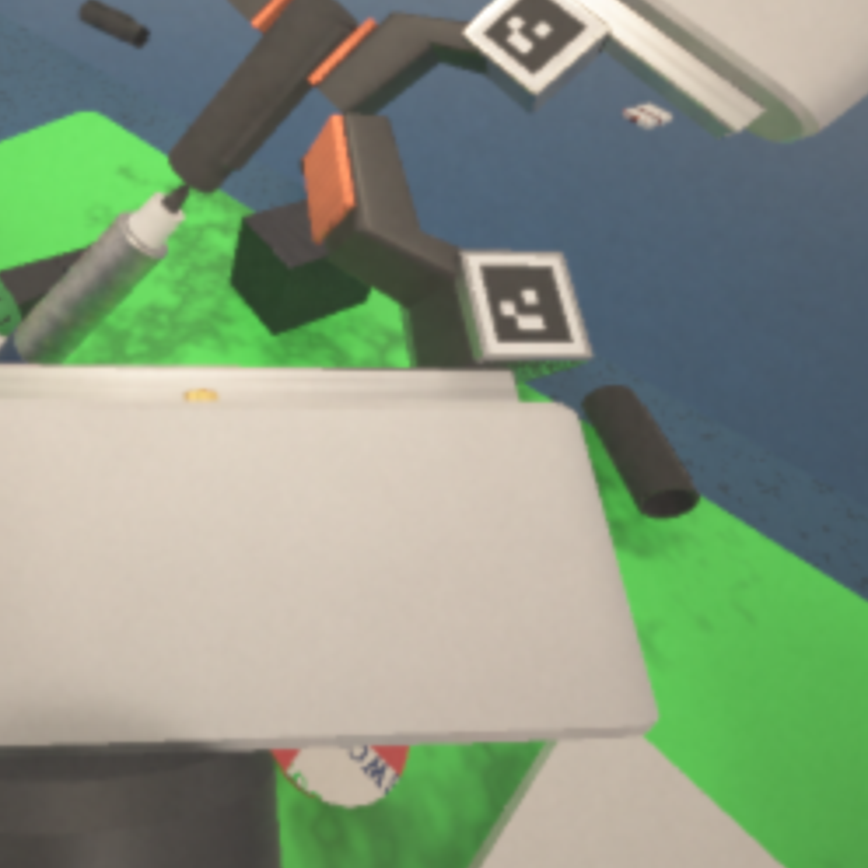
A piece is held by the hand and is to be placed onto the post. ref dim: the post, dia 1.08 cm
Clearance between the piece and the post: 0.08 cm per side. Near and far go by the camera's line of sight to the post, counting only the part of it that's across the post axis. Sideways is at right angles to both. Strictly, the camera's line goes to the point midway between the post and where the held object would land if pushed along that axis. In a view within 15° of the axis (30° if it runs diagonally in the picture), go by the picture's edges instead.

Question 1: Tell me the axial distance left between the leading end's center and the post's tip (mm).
4.2 mm
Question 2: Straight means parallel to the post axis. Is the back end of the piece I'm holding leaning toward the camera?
Yes.
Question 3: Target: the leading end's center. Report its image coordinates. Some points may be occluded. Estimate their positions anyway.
(191, 172)
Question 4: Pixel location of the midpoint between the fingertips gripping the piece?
(292, 62)
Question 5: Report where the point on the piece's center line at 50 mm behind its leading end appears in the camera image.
(324, 14)
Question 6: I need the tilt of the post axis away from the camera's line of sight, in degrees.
69 degrees
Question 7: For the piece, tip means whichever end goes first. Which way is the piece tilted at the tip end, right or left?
Right
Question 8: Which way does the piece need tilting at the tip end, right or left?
Left
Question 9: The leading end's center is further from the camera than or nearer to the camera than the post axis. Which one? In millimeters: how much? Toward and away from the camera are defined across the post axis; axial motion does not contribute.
Can't tell exactly from this view: probably between 3.0 mm nearer and 8.0 mm further. I'd look again from closer, or from another side.
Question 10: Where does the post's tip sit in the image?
(185, 188)
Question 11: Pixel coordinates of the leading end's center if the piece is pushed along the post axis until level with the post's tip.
(181, 183)
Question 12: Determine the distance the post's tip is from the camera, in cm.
18.0 cm
